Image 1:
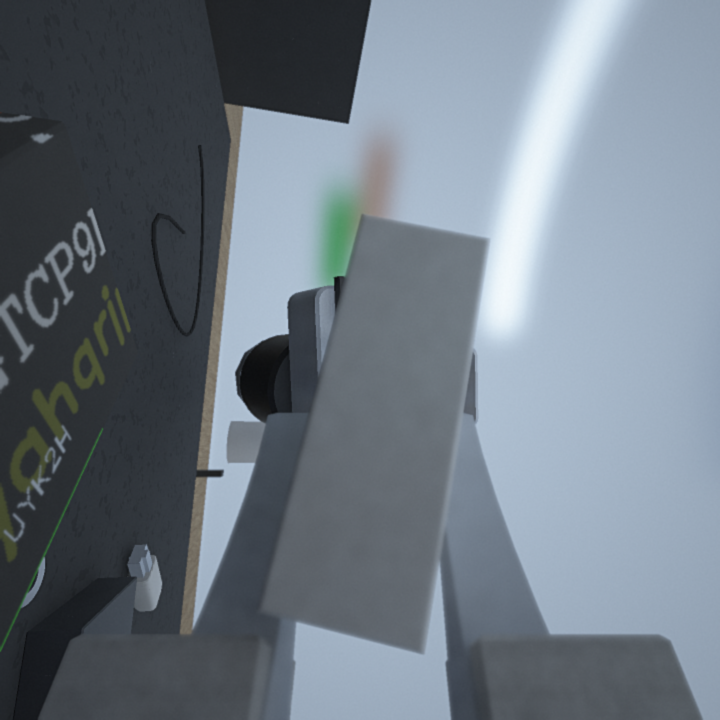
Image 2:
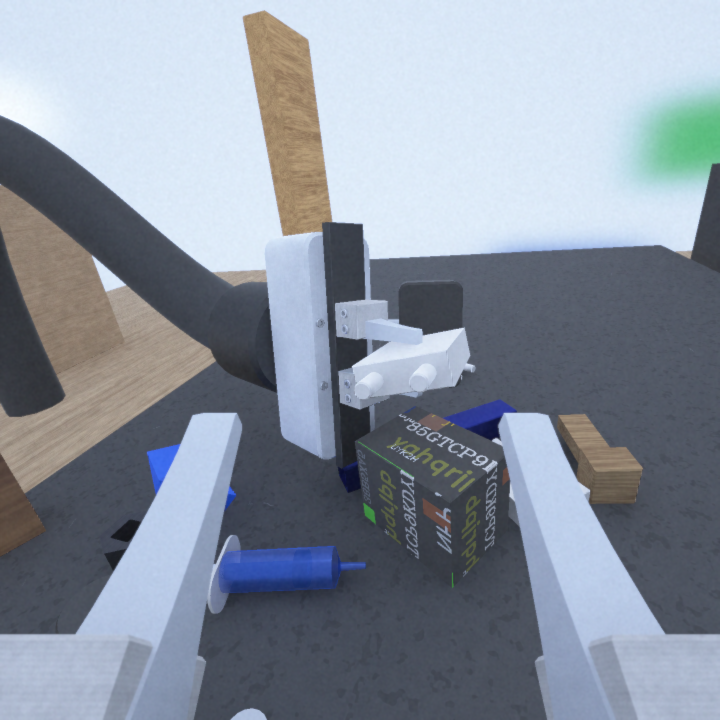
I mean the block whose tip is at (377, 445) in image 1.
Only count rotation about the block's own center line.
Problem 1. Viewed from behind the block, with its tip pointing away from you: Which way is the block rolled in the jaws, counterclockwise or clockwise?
clockwise
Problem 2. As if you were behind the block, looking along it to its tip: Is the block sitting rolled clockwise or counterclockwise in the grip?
clockwise
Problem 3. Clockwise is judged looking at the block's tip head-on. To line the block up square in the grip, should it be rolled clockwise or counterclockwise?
clockwise
